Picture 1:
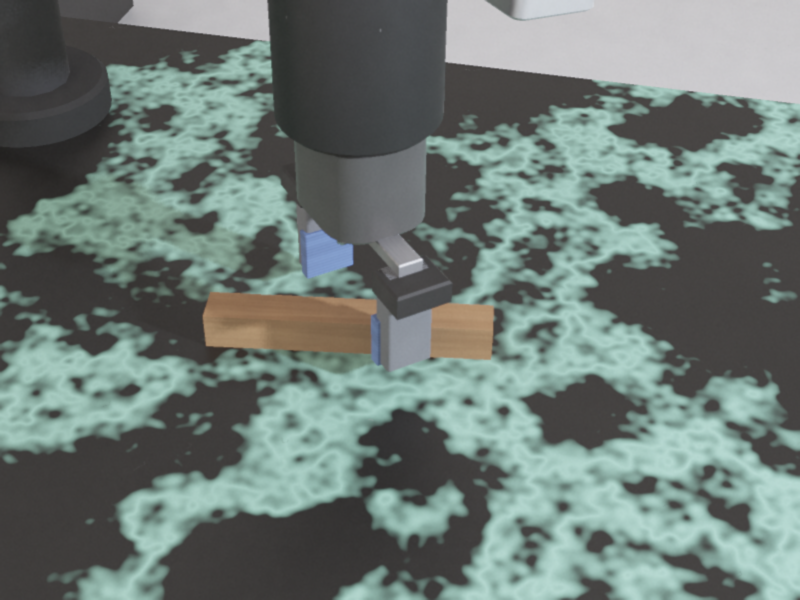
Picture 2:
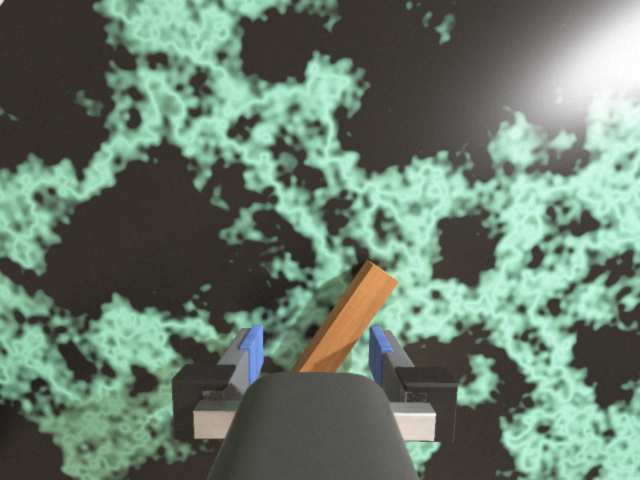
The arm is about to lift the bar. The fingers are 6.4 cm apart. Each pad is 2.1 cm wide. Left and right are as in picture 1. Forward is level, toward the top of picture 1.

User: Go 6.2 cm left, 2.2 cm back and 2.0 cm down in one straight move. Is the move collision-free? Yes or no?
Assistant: No
